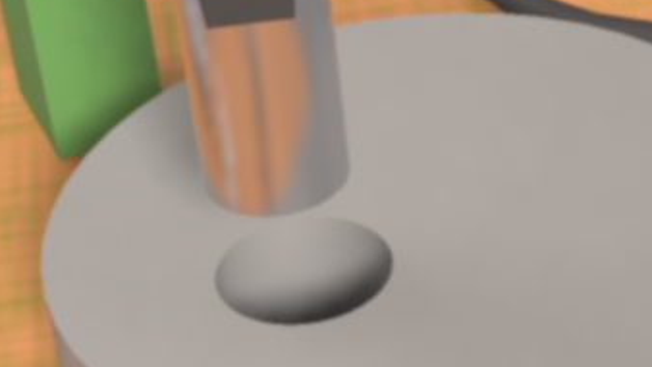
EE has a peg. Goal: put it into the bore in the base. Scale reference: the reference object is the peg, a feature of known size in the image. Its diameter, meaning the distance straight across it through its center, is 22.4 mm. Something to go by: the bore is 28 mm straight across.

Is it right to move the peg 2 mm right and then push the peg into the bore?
Yes. It's already straight, so go ahead.
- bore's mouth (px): (303, 269)
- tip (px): (276, 173)
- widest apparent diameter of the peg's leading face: 147 px
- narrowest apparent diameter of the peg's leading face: 83 px
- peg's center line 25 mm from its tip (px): (256, 30)
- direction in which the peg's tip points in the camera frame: [0.12, 0.76, 0.64]
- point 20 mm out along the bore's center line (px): (288, 163)
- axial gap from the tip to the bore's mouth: 19 mm
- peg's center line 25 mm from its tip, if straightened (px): (255, 30)
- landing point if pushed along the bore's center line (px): (291, 273)
